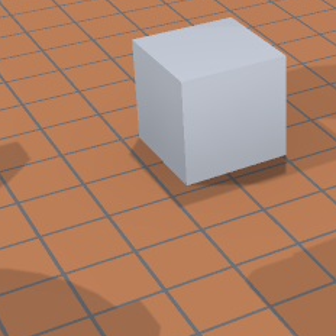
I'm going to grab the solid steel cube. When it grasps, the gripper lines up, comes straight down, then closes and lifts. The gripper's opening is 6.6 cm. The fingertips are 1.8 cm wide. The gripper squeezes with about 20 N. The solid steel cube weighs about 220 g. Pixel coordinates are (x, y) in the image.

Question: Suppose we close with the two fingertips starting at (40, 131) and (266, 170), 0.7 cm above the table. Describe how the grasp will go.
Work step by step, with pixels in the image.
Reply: Way in: clear.
The fingers overlap it by 2.4 cm from their tips.
They meet a corner or a slope.
That's too steep for friction to hold.
Answer: It slips out as the fingers close.
